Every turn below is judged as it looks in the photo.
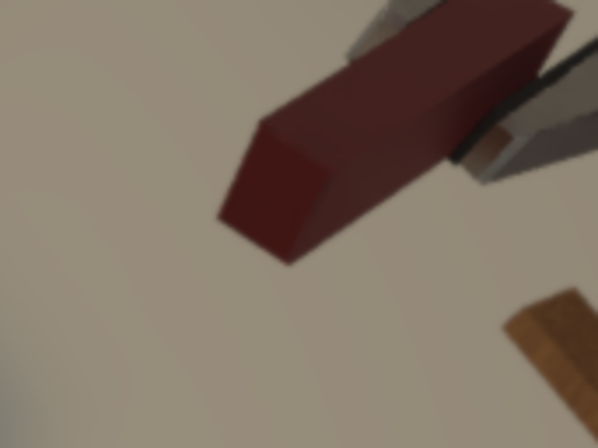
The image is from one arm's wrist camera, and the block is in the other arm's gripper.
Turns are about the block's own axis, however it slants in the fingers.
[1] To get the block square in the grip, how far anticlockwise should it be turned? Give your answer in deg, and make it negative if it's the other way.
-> -12.4
